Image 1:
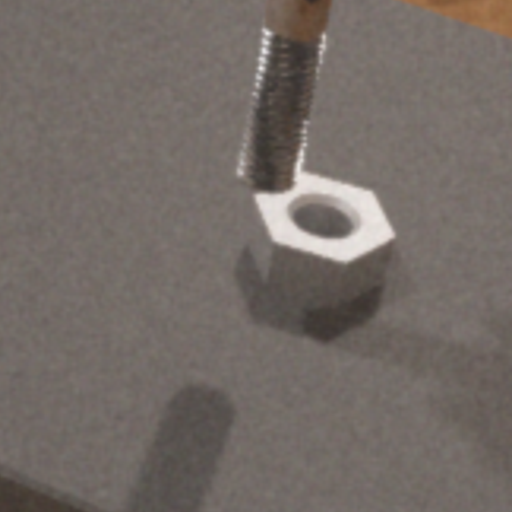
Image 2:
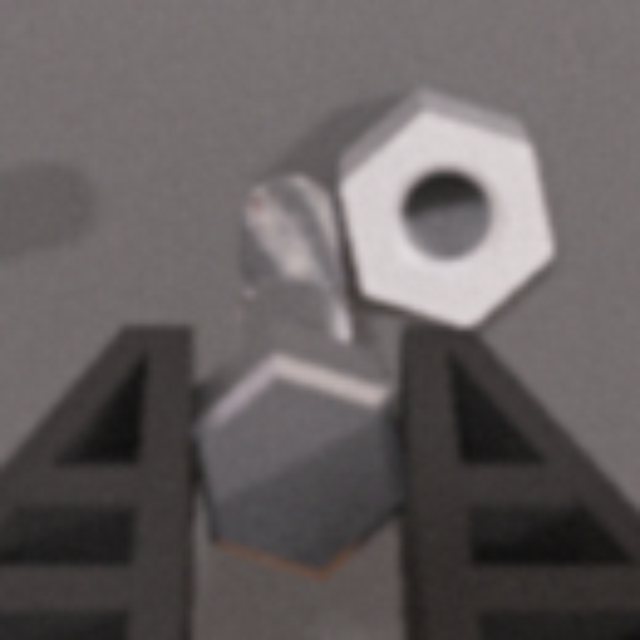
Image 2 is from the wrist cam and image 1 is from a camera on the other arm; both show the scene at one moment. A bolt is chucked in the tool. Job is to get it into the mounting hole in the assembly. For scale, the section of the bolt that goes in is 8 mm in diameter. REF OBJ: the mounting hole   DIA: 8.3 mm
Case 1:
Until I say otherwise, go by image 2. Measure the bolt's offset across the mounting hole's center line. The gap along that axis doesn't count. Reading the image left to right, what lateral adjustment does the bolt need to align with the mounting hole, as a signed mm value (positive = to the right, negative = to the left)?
+13.2 mm
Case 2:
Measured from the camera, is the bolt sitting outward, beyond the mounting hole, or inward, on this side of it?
Inward
